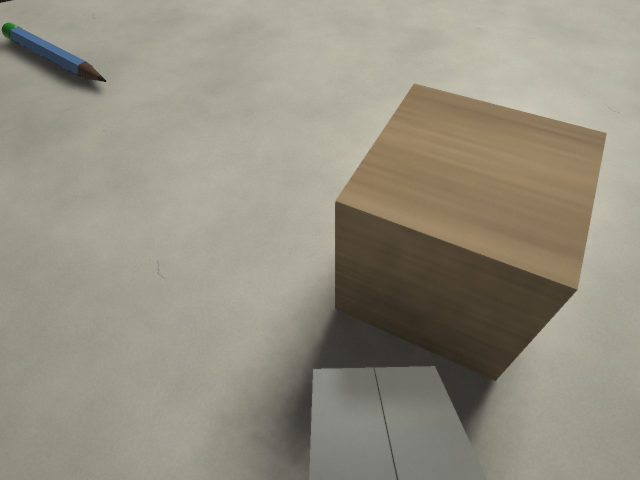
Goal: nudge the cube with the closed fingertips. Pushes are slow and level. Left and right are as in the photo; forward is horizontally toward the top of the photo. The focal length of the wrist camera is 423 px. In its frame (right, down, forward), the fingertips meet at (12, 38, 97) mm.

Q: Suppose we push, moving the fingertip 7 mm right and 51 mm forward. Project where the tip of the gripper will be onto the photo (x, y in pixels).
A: (381, 229)

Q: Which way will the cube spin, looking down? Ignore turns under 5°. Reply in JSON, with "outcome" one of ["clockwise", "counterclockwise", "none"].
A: {"outcome": "clockwise"}

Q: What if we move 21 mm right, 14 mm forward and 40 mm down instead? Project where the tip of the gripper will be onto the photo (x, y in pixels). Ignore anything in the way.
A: (425, 397)

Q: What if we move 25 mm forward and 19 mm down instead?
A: (362, 337)
